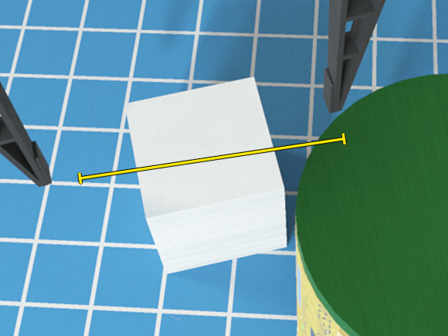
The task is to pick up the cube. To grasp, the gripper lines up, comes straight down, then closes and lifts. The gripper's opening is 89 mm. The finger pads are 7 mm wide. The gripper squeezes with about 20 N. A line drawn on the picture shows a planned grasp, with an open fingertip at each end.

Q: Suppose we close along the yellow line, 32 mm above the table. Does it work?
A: Yes.
